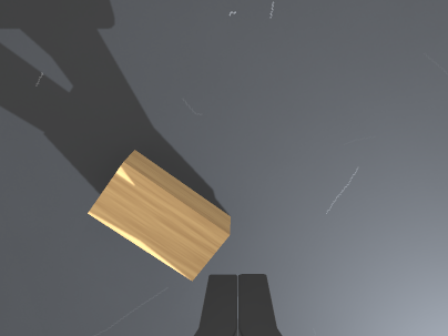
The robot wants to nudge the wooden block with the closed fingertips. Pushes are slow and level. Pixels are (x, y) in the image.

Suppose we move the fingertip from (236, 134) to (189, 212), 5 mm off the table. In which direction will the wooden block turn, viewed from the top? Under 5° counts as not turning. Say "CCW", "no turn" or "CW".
CW

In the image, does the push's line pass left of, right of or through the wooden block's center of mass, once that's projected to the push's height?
Right of it

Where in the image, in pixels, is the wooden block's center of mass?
(163, 215)

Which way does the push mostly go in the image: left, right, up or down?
down
